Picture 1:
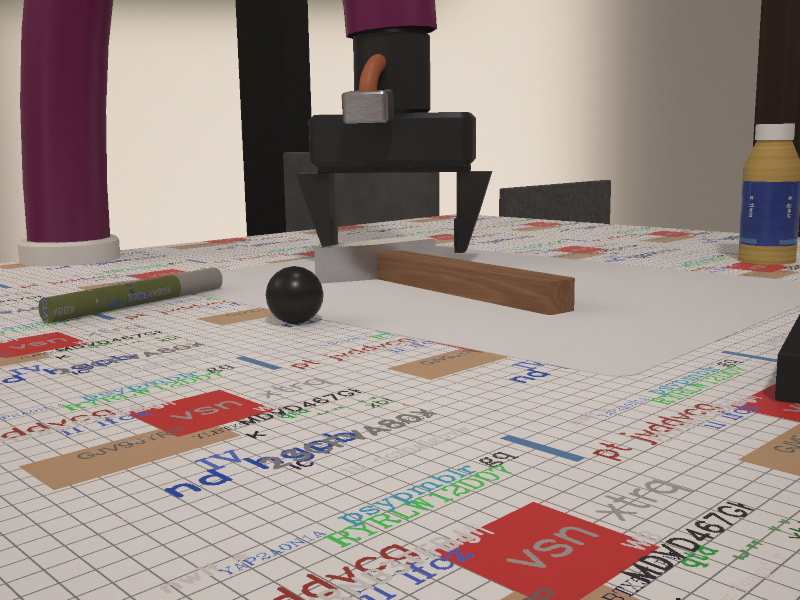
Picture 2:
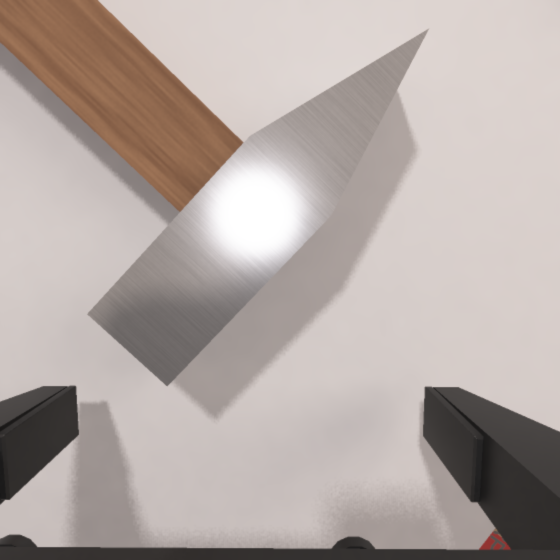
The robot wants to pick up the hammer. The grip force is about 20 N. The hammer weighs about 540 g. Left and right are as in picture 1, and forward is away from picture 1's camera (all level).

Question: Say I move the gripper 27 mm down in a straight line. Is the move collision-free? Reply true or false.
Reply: false
